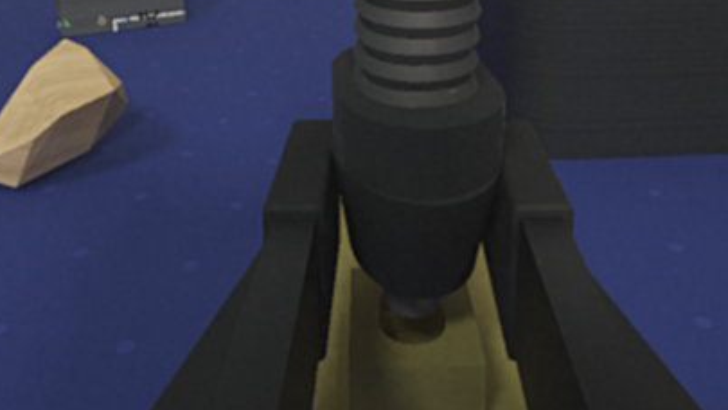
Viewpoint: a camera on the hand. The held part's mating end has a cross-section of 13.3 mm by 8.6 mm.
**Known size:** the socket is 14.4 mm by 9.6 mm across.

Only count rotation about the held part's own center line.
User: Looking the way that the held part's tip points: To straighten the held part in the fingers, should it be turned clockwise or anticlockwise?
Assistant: clockwise
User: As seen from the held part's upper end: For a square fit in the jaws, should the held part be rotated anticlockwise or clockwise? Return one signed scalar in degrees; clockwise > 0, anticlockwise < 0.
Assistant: 12
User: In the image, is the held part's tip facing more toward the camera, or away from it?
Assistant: away
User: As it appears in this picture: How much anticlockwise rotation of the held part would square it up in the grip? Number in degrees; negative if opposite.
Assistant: -12
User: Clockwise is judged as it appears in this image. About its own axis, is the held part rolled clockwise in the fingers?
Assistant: no
